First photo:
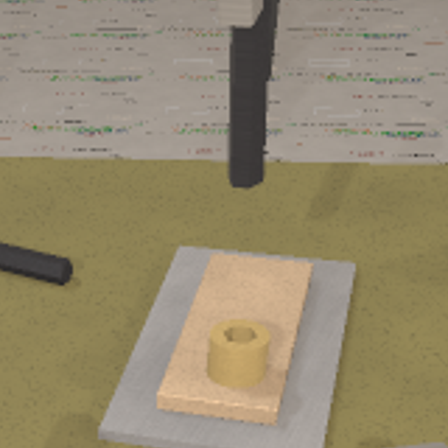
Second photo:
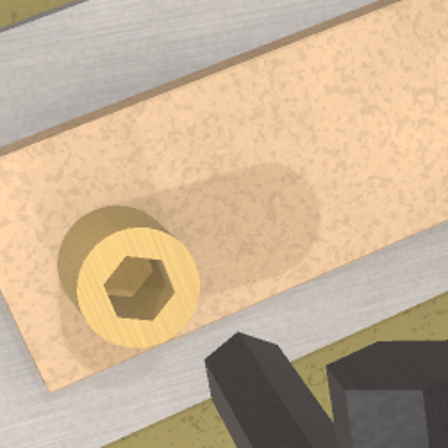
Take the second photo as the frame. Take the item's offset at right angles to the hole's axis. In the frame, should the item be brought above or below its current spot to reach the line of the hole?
Below
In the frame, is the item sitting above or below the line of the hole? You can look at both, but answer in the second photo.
Above
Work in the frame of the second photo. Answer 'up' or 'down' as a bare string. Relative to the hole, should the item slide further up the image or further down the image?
down
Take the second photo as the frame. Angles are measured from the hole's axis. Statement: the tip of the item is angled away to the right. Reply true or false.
true
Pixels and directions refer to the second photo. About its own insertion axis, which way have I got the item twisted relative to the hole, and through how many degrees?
Clockwise, through 11 degrees.
